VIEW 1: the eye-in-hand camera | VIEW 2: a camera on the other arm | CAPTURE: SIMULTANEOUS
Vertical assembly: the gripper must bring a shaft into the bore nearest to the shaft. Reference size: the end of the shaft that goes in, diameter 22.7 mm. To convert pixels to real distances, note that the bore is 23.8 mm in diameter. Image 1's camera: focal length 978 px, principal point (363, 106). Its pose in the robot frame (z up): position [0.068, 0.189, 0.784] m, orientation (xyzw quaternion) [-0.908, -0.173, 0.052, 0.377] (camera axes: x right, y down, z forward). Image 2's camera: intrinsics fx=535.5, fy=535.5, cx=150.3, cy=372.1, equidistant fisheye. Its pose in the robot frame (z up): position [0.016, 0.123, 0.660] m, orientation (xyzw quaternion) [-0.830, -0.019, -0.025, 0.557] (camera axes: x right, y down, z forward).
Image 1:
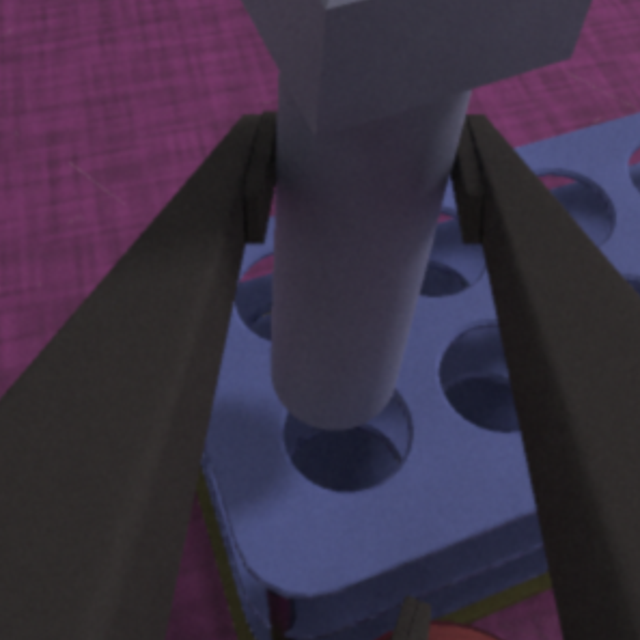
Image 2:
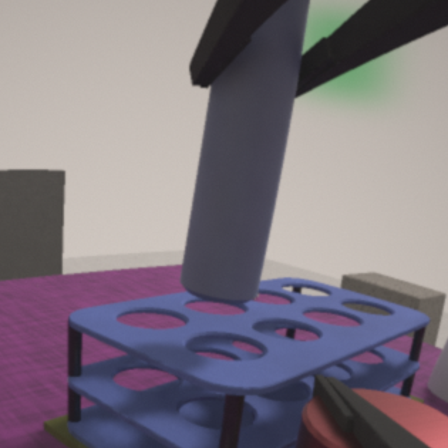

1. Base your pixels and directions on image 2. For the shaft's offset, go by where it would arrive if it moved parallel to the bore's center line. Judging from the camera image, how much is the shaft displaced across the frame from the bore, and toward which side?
3.9 mm toward the left
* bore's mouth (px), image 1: (346, 428)
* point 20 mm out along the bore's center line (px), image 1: (348, 374)
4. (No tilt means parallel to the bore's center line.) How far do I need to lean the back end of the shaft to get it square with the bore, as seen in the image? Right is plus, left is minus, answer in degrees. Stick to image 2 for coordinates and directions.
-5°
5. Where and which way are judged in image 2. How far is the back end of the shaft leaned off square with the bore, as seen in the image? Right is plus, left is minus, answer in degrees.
5°
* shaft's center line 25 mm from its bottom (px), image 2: (232, 208)
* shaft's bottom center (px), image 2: (217, 293)
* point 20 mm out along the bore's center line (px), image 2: (232, 278)
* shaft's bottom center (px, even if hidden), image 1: (333, 372)
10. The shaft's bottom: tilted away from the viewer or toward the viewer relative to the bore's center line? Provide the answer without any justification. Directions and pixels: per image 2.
away
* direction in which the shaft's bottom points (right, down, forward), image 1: [-0.08, 0.64, 0.76]
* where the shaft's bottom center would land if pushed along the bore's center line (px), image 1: (332, 412)
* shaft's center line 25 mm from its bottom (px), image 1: (342, 305)
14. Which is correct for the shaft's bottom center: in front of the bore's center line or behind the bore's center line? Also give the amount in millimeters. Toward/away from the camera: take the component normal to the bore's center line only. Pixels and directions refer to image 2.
1.4 mm behind
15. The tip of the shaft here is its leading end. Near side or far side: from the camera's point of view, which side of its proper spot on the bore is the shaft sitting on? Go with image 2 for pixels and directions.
Far side
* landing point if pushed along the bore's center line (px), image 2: (212, 342)
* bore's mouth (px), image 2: (225, 345)
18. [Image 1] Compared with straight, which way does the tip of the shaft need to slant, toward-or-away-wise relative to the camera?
Toward the camera
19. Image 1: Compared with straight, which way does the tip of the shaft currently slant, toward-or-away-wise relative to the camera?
Away from the camera
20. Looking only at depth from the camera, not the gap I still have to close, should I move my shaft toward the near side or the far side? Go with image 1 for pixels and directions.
Toward the near side.
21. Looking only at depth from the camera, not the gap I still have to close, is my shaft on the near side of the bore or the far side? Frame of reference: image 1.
It's on the far side.
